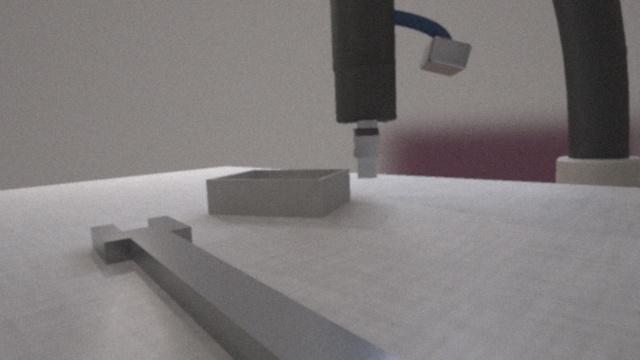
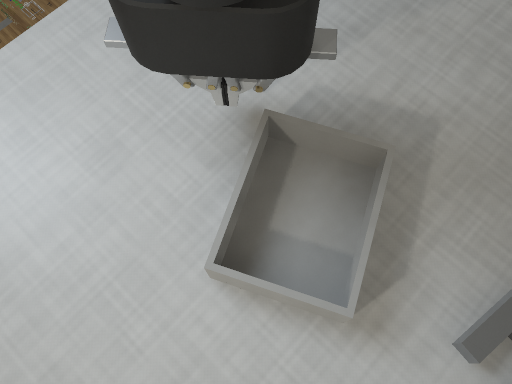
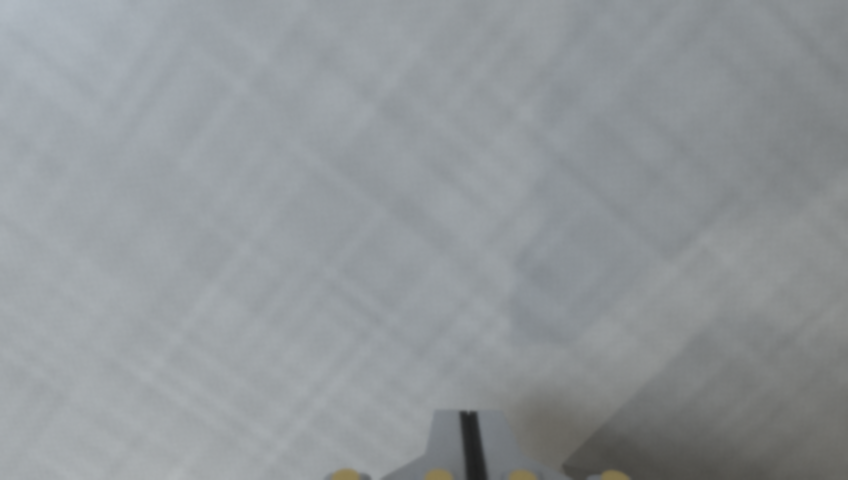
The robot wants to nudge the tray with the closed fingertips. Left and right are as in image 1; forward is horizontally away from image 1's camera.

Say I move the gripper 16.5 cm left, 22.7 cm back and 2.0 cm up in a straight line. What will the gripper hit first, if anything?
The tray
